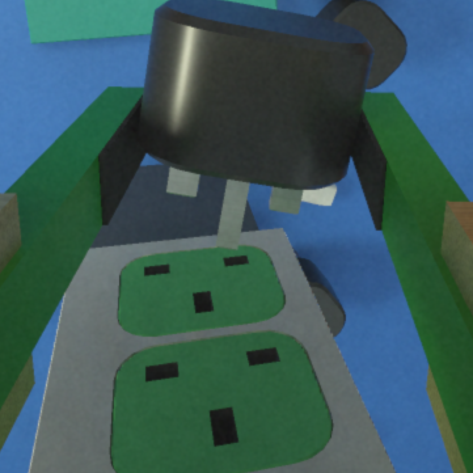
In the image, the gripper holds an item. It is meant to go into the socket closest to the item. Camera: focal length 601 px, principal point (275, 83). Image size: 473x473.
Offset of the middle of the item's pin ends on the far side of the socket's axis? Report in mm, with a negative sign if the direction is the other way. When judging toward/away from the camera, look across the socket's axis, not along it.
+7.3
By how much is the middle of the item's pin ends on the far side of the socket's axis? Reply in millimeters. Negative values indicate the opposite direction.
+7.3
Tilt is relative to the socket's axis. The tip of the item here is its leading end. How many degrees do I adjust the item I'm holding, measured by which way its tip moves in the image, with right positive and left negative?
10°
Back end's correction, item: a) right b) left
b
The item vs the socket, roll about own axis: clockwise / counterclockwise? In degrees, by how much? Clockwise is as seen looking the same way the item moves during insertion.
clockwise, 12°
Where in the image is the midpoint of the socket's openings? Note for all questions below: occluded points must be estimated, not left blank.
(218, 396)
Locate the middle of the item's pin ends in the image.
(230, 221)
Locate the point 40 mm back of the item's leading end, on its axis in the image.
(265, 24)
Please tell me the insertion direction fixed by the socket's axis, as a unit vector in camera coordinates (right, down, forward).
[0.00, 0.96, 0.26]
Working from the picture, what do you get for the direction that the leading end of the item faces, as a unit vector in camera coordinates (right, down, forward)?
[-0.18, 0.96, 0.23]
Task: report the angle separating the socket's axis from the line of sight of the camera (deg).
47°
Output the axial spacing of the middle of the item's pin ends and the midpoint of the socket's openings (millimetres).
35.3 mm
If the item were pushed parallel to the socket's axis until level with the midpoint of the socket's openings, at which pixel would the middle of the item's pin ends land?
(233, 369)
